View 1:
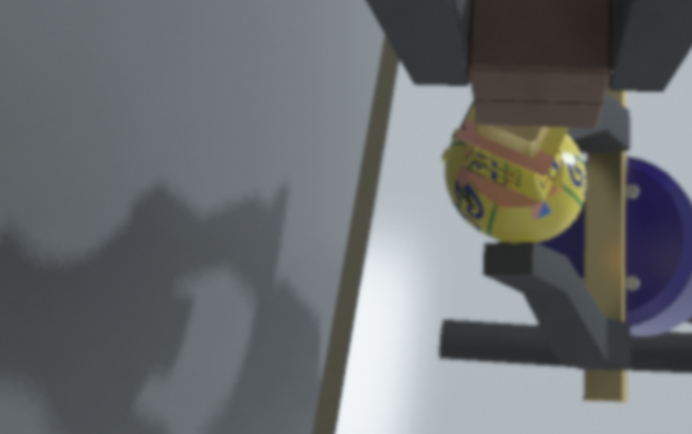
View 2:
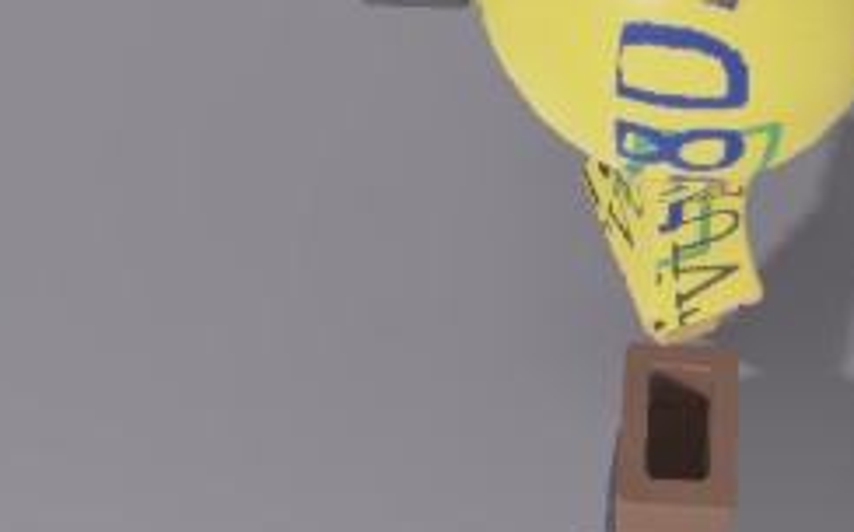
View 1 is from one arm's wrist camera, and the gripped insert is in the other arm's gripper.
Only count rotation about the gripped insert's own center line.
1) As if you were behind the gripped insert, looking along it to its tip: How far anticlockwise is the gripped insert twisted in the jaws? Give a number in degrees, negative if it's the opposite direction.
23

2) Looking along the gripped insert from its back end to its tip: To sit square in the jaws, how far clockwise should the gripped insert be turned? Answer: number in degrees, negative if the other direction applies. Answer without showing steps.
23
